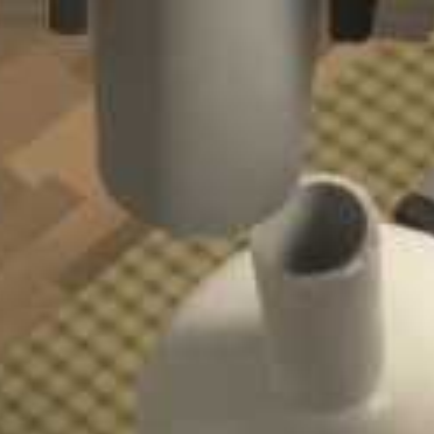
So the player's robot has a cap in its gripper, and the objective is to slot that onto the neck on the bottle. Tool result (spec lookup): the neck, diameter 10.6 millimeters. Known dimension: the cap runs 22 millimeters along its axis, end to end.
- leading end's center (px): (199, 163)
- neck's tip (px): (313, 228)
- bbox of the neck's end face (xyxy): [248, 172, 379, 285]
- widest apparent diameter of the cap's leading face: 205 px
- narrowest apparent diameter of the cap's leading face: 148 px
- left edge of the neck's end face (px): (249, 242)
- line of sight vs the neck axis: 39°
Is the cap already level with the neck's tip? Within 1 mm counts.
no
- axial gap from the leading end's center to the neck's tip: 9 mm
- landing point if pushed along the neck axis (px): (215, 241)
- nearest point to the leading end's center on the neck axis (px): (304, 148)
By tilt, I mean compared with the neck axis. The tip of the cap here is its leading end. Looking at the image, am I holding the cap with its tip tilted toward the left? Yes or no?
Yes
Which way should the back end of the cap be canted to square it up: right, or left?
It should be canted left.
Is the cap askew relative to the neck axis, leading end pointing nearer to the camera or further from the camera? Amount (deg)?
nearer, 7°
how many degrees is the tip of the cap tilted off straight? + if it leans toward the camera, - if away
+7°
